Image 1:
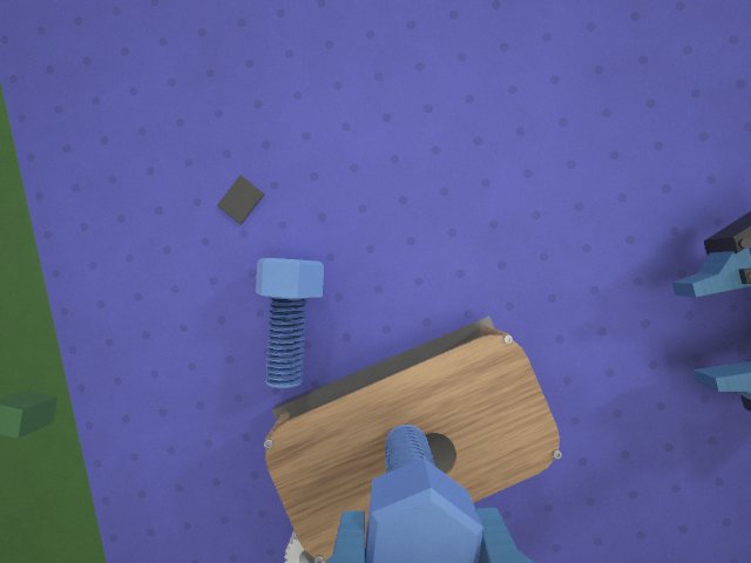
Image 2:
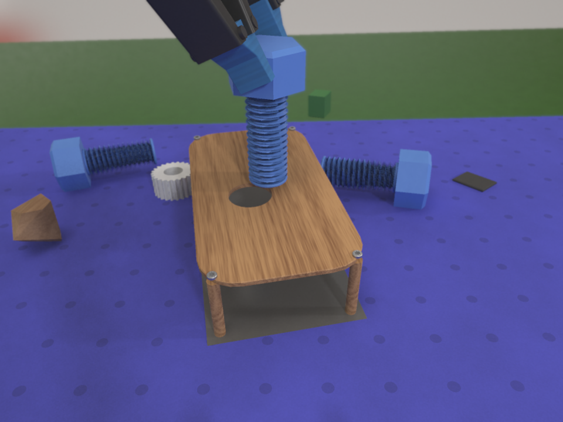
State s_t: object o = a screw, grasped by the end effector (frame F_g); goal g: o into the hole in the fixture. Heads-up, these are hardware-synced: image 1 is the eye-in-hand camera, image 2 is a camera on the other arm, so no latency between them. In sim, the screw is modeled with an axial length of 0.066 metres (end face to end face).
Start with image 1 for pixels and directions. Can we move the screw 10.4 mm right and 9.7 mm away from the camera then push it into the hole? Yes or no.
No. Swing the screw's tail end 2° right, pivoting on its tip. Then make that move, and guide it straight in.

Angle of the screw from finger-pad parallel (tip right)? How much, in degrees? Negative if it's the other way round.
+2

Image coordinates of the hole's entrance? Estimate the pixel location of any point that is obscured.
(433, 455)

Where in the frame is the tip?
(406, 444)

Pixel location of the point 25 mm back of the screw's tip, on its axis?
(411, 474)

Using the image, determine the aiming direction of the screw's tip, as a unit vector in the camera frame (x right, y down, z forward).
[0.02, 0.00, 1.00]

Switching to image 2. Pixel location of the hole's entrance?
(250, 194)

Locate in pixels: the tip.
(268, 178)

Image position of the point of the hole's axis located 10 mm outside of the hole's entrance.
(249, 177)

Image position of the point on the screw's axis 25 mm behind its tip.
(267, 132)

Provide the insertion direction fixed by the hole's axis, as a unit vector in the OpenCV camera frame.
[0.01, 0.81, 0.58]

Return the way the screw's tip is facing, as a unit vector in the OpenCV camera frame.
[0.00, 0.83, 0.55]

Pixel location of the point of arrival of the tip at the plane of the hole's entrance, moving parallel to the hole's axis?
(268, 182)

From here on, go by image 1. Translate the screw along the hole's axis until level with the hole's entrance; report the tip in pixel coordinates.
(406, 442)
